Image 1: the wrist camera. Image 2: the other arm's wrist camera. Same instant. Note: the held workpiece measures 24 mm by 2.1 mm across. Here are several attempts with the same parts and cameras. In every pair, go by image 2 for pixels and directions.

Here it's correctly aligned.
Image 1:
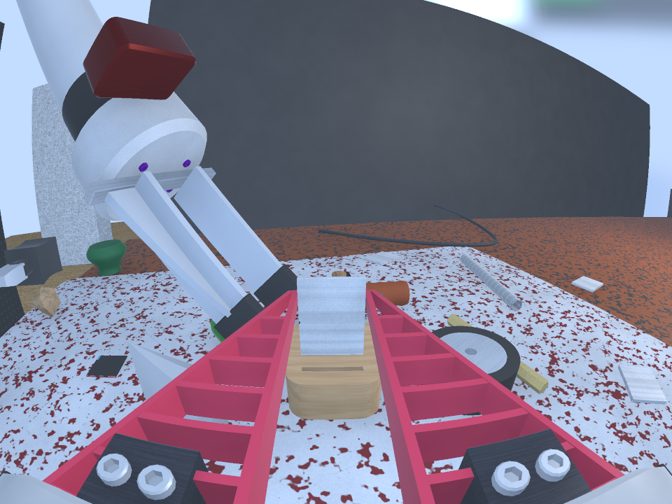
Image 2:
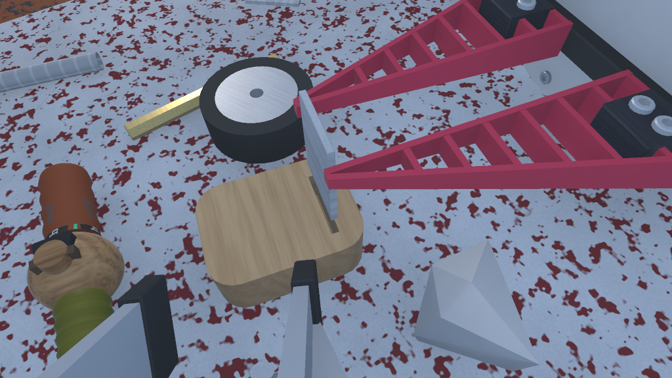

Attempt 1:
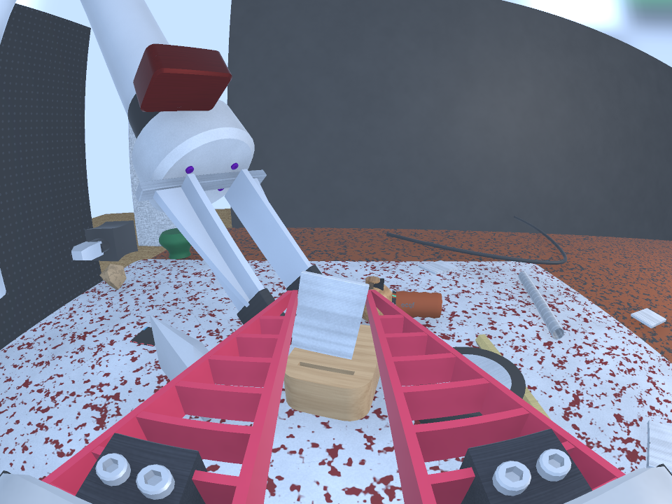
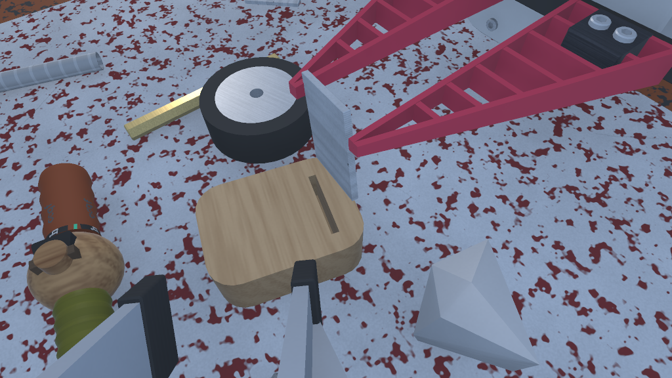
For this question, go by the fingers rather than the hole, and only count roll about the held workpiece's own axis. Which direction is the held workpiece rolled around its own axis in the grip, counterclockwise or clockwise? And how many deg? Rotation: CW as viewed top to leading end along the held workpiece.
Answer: clockwise, 8°

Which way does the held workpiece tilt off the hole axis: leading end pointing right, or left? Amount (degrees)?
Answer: right, 4°

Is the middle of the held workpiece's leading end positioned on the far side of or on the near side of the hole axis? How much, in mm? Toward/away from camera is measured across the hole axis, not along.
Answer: far side, 2 mm

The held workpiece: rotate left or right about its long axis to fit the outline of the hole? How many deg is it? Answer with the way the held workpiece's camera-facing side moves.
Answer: left, 9°

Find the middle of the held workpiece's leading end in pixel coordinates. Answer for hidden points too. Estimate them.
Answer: (336, 176)

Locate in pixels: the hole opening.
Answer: (323, 203)

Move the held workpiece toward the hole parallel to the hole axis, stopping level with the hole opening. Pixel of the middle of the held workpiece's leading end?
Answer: (336, 198)

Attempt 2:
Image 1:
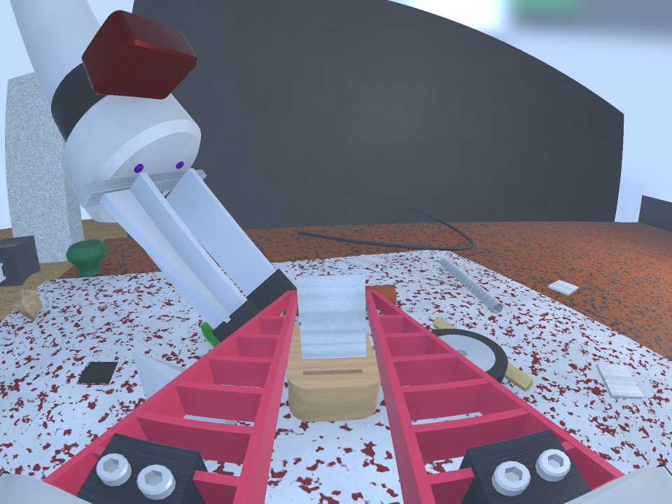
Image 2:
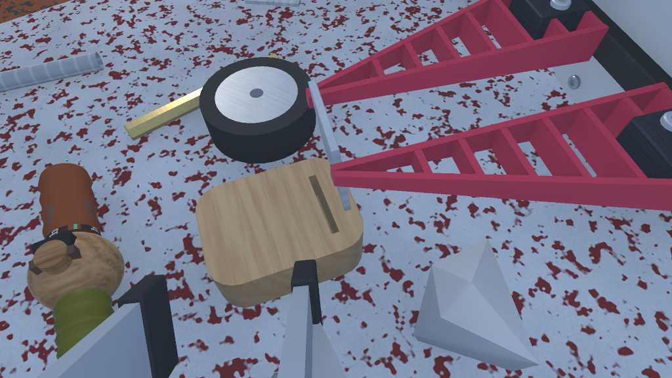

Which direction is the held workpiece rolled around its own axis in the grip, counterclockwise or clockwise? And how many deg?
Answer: 0°

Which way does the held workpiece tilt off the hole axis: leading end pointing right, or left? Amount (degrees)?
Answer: right, 6°

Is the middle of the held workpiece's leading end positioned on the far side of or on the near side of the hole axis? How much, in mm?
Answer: far side, 1 mm

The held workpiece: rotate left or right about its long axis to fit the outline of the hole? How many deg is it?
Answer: right, 5°

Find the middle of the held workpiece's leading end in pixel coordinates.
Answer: (337, 178)

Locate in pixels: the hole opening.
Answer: (323, 203)

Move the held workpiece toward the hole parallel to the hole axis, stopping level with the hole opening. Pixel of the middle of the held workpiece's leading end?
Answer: (338, 199)

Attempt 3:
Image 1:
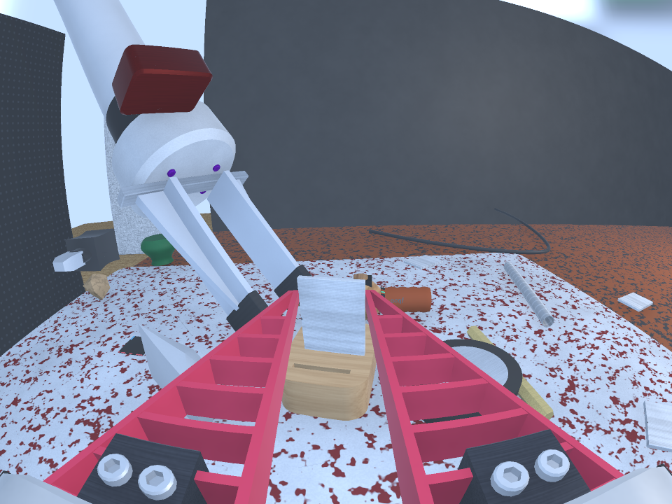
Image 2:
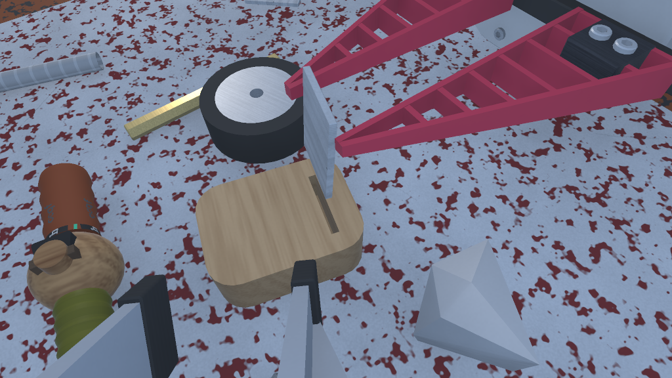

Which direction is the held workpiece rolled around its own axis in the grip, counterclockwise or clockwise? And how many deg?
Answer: clockwise, 14°

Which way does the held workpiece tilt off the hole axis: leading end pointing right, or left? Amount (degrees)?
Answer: left, 4°

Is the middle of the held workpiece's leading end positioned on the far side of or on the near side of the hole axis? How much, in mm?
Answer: far side, 6 mm

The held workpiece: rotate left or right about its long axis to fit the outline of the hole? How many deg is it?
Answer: right, 1°

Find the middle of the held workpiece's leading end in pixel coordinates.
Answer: (317, 170)

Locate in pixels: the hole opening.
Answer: (323, 203)

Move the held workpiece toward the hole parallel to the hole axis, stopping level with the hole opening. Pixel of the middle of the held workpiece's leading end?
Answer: (319, 188)

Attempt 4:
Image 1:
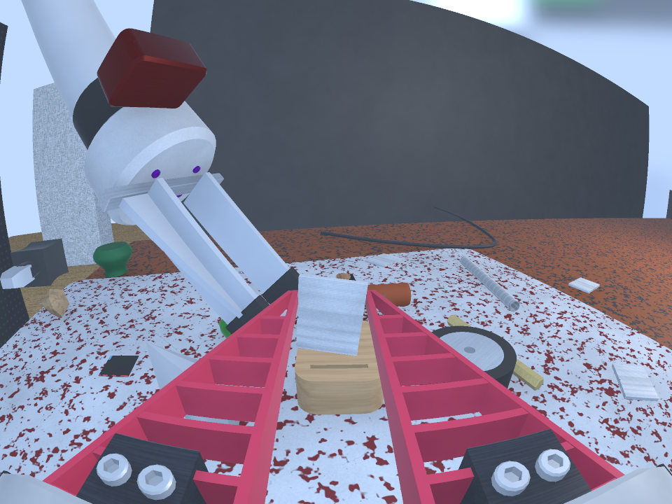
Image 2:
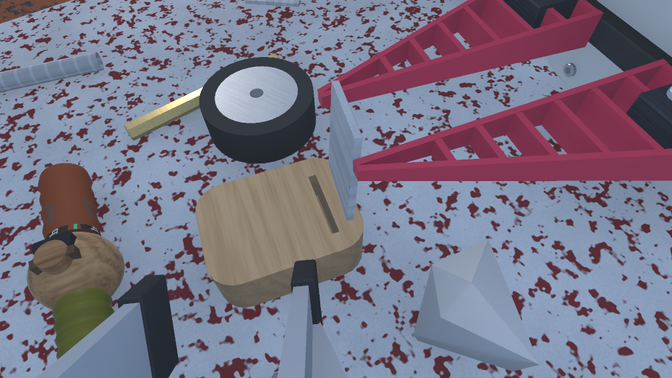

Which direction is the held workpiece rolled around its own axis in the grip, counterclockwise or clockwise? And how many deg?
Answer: clockwise, 7°

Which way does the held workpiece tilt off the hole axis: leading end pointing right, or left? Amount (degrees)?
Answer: left, 4°

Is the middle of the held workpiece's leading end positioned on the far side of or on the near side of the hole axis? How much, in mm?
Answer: near side, 4 mm

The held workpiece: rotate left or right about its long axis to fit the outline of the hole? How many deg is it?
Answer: right, 7°

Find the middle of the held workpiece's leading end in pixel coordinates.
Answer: (340, 190)

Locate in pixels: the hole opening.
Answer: (323, 203)

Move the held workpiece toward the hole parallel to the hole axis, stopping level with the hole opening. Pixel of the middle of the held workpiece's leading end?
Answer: (340, 210)

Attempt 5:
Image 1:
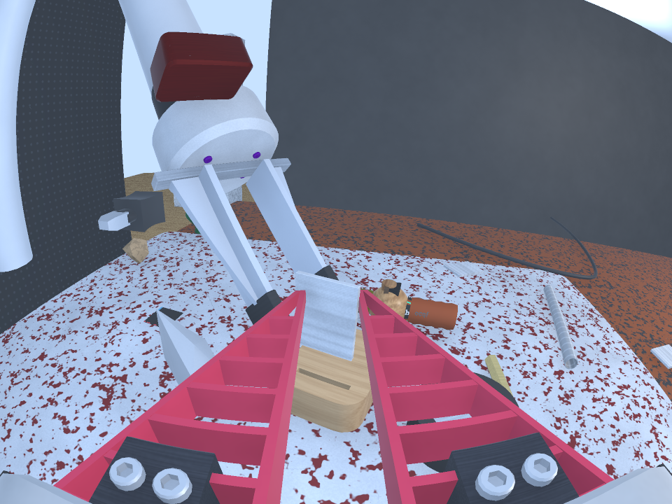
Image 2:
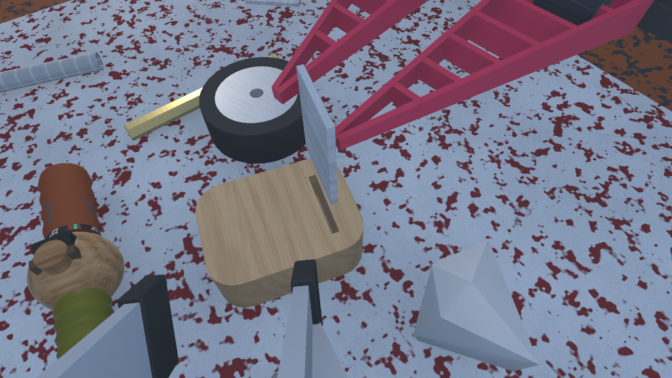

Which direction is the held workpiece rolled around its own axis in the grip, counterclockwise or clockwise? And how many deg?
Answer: clockwise, 25°

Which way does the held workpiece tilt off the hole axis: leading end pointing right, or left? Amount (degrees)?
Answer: 0°

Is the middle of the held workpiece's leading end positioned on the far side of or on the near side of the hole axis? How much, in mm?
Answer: 0 mm

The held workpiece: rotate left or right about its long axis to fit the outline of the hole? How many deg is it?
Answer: 0°

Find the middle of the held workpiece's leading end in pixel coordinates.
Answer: (321, 173)

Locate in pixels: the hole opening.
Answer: (323, 203)

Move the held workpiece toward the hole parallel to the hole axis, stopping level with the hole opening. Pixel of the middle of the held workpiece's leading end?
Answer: (323, 202)
